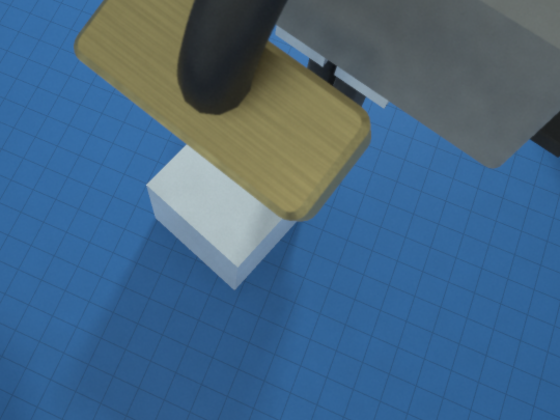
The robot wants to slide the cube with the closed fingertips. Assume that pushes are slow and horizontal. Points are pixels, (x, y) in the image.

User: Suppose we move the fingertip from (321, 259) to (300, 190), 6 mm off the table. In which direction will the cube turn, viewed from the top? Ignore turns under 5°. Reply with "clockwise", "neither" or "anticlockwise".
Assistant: anticlockwise

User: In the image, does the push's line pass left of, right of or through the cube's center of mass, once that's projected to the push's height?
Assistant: Right of it

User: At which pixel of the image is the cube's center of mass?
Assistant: (231, 199)

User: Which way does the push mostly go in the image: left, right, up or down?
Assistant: up
